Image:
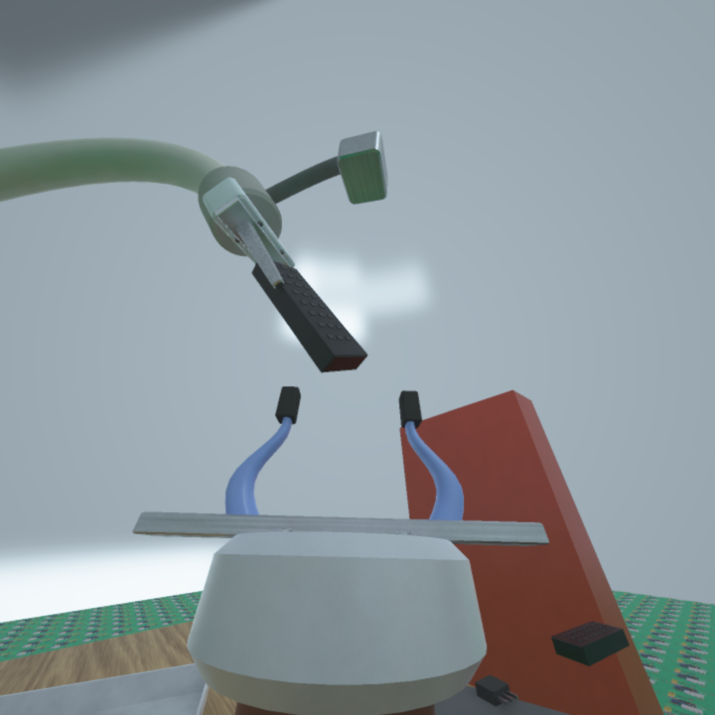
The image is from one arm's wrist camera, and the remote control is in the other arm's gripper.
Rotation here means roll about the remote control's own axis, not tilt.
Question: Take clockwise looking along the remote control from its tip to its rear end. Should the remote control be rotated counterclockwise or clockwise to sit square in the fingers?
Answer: clockwise

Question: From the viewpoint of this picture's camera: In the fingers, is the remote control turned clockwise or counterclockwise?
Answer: counterclockwise

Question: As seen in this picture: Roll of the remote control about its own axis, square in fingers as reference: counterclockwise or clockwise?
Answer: counterclockwise

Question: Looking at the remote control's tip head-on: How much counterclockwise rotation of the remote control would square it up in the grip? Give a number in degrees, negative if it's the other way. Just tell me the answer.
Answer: -28
